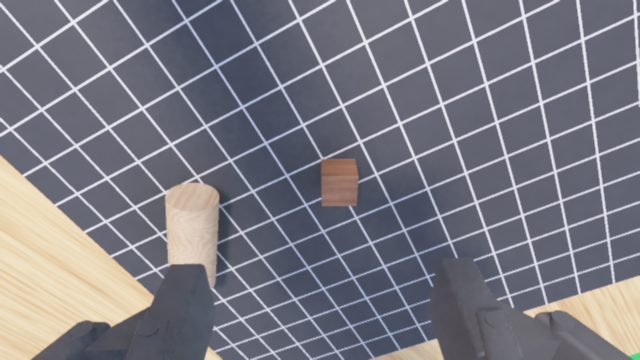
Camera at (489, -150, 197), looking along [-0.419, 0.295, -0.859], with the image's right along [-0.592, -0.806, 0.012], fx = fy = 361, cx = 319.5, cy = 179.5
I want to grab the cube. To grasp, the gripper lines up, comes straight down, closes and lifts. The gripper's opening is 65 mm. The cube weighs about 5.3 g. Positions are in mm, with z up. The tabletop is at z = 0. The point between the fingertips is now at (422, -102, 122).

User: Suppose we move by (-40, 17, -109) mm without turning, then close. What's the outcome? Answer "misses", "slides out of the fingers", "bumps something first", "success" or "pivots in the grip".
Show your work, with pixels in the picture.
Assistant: Open fingertips: (281, 201) and (387, 198)
Their height above the table: 13 mm
Way in: clear.
The fingers overlap it by 8 mm from their tips.
Width at the pads: 19 mm
Once gripped, the pads press on it head-on.
Weight: about 5.3 g
Center of mass: (338, 182), 7 mm horizontally from the middle of where it's gripped
The pads can hold that.
Answer: success

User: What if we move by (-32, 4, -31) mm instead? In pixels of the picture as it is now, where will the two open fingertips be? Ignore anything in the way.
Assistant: (280, 279) and (438, 275)

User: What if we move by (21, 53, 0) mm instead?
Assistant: (43, 324) and (250, 320)

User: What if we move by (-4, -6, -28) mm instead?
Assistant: (249, 230) and (429, 226)

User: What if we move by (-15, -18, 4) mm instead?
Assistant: (292, 306) and (517, 301)
